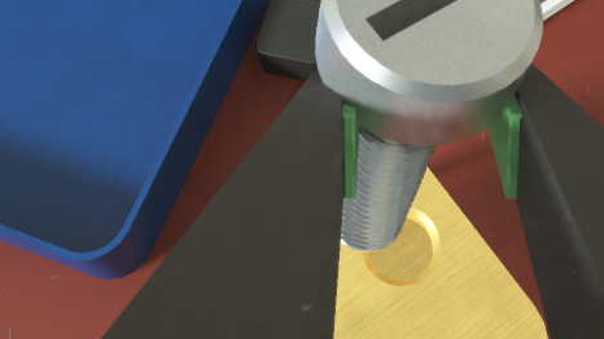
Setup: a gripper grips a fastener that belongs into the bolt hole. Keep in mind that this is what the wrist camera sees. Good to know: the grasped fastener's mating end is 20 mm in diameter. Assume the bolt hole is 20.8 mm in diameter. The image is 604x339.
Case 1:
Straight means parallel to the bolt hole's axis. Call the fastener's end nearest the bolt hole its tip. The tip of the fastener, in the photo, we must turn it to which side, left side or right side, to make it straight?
right
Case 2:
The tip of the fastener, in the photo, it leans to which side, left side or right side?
left
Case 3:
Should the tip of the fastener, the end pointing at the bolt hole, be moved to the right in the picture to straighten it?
Yes
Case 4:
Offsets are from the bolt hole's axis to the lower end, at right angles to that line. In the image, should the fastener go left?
No
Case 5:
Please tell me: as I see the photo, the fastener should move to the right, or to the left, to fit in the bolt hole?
To the right
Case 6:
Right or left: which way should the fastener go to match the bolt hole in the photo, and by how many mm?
Right, 10 mm
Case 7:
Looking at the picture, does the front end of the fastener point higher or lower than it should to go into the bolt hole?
lower
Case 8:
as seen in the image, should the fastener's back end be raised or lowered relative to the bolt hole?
it should be lowered.
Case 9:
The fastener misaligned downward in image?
Yes
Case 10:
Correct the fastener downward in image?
No
